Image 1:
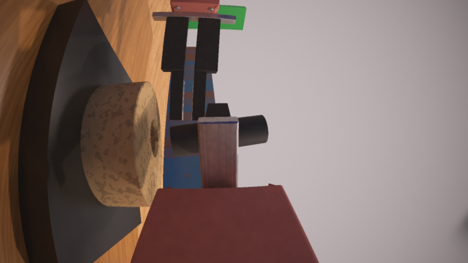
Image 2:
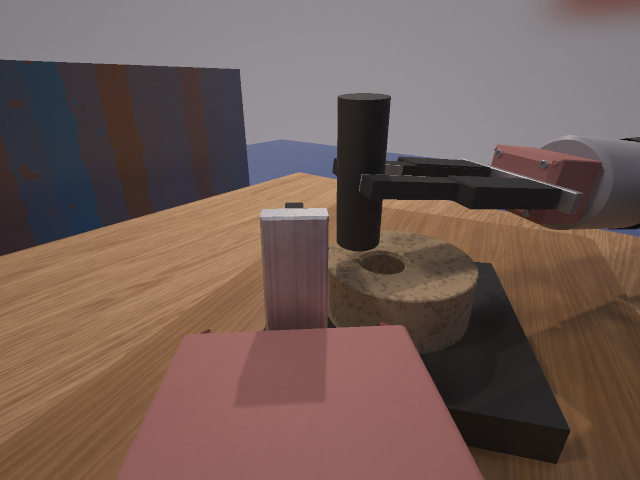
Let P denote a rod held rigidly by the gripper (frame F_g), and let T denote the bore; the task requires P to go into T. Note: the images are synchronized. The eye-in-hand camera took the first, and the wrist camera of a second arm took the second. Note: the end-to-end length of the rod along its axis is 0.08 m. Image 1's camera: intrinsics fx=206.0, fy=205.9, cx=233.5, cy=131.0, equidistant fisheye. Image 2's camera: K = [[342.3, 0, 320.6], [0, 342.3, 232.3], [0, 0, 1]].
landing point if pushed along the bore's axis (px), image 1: (158, 142)
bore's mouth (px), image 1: (154, 137)
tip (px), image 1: (172, 141)
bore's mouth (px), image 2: (383, 261)
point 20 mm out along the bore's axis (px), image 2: (385, 230)
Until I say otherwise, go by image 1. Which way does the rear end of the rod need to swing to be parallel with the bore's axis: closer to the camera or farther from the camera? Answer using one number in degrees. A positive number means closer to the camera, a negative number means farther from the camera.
0
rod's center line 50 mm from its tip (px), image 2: (361, 157)
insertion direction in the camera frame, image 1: [-0.98, 0.04, -0.19]
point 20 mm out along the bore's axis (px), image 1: (180, 136)
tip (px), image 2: (357, 240)
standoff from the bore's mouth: 12 mm
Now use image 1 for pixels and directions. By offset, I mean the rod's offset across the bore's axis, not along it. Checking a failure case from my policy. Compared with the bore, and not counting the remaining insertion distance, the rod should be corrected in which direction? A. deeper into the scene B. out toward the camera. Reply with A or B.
B
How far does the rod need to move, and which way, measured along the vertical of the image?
3 mm toward the top
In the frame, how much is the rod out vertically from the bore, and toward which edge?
3 mm, toward the bottom edge
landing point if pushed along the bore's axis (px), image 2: (356, 258)
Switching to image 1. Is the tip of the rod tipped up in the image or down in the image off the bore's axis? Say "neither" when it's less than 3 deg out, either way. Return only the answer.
down
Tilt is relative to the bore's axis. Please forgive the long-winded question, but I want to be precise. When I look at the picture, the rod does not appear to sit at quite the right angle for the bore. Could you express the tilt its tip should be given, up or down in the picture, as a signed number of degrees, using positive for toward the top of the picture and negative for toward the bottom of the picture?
+5°
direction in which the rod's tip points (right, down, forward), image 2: [0.01, 0.88, 0.48]
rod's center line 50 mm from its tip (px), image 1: (230, 133)
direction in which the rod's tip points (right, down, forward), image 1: [-0.97, 0.13, -0.20]
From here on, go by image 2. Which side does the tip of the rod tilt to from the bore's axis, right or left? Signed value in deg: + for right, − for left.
0
